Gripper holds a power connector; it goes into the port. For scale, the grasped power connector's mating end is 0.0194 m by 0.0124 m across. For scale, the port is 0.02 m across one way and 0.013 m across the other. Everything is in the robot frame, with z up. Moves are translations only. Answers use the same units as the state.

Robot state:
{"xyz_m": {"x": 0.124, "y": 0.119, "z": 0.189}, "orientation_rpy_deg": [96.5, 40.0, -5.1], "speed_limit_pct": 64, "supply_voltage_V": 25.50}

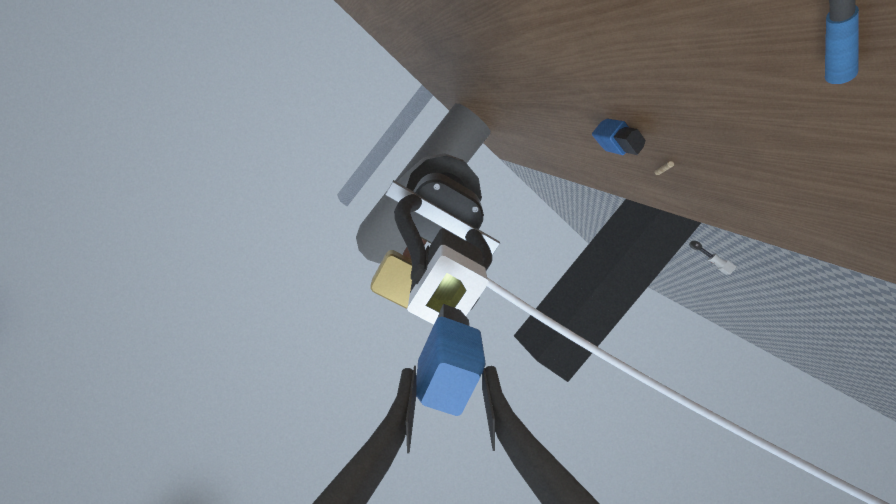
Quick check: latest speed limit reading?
64%
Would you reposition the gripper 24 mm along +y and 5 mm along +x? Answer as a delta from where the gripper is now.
{"x": 0.005, "y": 0.024, "z": 0.000}
